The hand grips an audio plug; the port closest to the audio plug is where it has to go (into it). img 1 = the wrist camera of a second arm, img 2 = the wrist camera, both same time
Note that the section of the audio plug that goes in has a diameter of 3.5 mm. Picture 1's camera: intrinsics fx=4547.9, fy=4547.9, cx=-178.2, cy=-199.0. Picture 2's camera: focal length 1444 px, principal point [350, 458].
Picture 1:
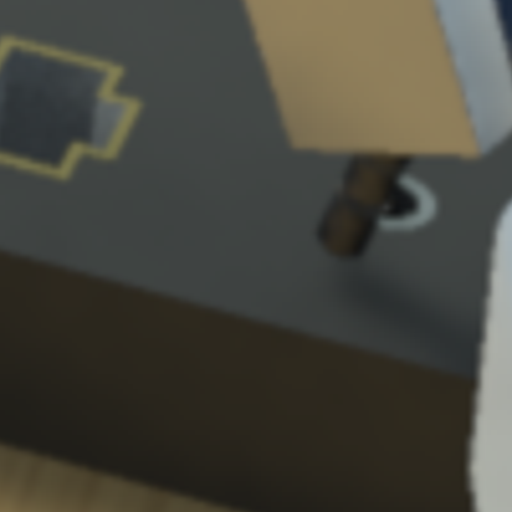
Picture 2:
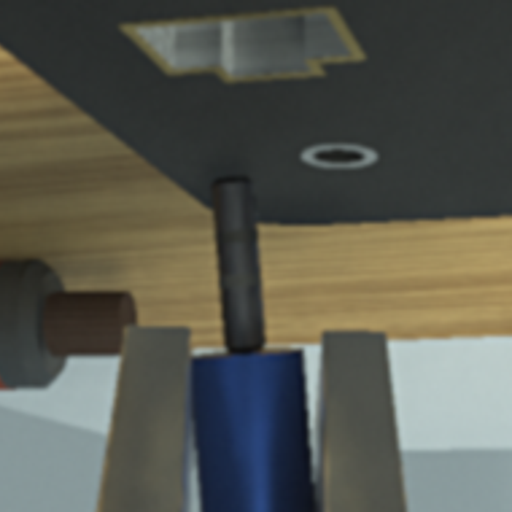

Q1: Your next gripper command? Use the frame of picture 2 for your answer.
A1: Swing the audio plug's tail end 5.2 degrees left and 12.3 degrees toward the camera, pivoting on its tip. Move the audio plug 8.5 mm right and 0.8 mm toward the camera. Then guide it straight in.
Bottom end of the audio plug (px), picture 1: [338, 245]
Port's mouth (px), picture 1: [389, 200]
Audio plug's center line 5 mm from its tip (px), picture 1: [366, 189]
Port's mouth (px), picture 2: [339, 156]
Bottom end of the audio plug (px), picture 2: [232, 177]
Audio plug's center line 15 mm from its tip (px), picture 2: [246, 364]
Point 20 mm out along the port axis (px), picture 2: [336, 404]
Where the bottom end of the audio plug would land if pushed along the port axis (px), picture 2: [232, 156]
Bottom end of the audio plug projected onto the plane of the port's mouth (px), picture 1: [334, 267]
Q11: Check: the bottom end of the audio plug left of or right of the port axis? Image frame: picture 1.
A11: Left
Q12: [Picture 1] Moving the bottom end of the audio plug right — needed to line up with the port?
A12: Yes
